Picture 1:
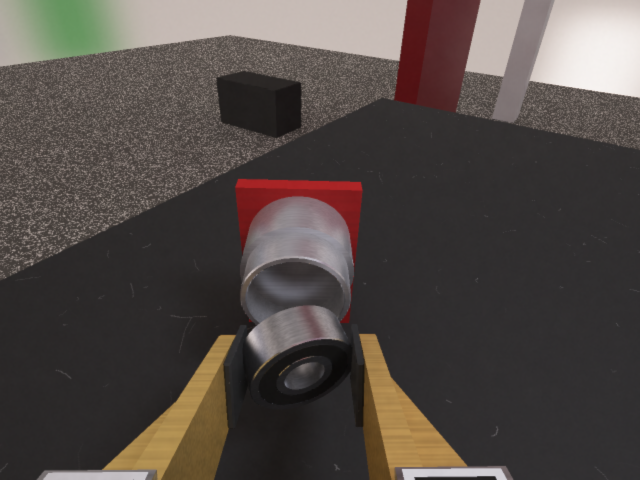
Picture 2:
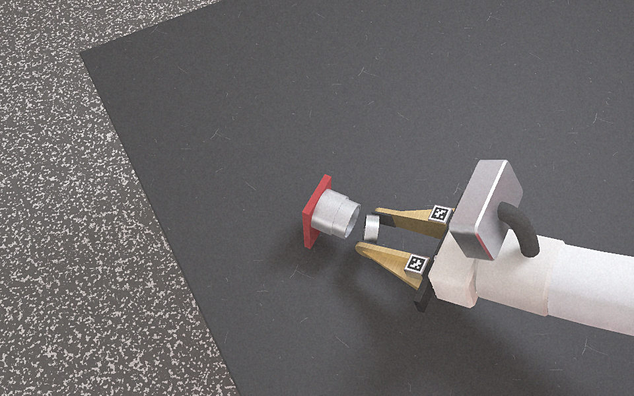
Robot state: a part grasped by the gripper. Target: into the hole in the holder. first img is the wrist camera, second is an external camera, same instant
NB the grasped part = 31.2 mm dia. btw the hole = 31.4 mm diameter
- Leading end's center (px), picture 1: x=292, y=342
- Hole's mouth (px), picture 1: x=295, y=300
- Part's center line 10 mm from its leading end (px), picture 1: x=302, y=369
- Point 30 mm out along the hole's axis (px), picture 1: x=290, y=382
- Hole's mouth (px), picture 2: x=352, y=221
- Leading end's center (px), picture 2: x=364, y=230
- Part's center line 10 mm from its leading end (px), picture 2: x=374, y=231
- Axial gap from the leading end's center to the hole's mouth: 12.4 mm
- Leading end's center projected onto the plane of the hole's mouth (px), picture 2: x=352, y=225
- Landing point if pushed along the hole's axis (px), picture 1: x=294, y=312
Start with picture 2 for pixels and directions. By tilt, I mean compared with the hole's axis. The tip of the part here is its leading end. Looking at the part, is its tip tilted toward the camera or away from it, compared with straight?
toward
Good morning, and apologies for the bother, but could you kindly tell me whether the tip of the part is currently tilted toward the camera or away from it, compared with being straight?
Toward
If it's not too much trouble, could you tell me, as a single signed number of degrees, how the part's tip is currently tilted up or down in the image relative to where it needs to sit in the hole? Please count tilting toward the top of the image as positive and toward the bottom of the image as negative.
-16°
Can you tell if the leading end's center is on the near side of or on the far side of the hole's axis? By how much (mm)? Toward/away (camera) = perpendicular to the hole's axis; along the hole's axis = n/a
Far side, 4.5 mm
